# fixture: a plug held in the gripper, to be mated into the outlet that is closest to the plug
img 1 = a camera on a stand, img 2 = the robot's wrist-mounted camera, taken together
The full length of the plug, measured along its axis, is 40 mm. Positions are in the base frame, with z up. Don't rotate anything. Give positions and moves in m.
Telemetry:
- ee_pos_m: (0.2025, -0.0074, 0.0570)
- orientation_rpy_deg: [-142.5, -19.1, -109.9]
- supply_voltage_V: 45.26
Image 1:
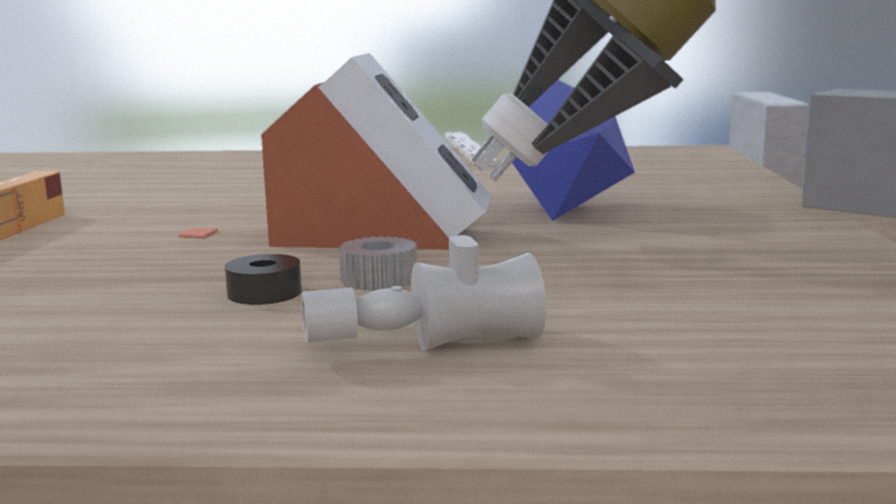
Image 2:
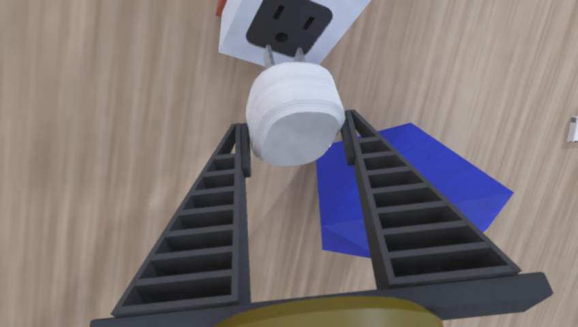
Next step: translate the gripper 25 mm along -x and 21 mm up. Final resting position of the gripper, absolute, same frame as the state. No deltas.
(0.1775, -0.0074, 0.0780)
